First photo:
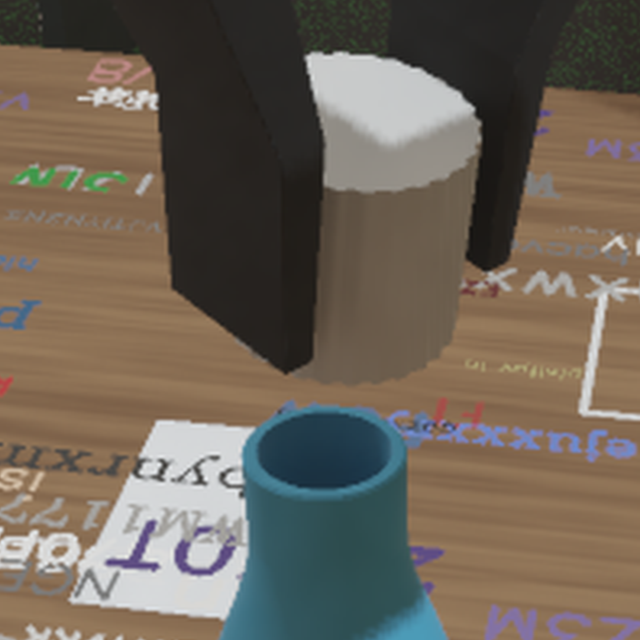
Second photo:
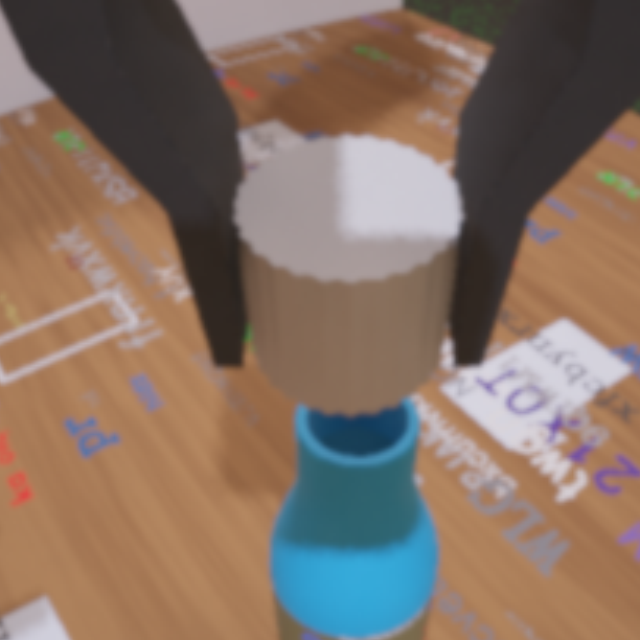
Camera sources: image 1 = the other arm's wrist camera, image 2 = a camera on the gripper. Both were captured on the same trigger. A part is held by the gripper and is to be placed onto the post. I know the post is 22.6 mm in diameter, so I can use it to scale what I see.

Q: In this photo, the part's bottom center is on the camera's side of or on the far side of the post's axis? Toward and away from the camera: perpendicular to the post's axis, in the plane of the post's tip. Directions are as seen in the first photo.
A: Camera's side

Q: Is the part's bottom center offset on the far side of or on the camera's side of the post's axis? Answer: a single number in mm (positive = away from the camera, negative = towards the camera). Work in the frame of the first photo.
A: -6.0

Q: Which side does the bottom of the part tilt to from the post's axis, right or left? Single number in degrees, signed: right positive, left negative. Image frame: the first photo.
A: -5

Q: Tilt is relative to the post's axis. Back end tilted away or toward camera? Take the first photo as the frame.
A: toward

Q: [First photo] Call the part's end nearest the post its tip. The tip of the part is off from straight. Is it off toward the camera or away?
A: away
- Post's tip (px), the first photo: (324, 449)
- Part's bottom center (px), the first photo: (339, 311)
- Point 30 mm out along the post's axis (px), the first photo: (316, 248)
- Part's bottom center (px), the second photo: (348, 336)
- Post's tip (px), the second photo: (357, 417)
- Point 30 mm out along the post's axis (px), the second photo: (361, 283)
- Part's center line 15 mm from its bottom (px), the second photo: (348, 264)
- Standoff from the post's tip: 24.6 mm
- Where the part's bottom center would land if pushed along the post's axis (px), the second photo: (346, 444)
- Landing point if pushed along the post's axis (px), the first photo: (344, 474)
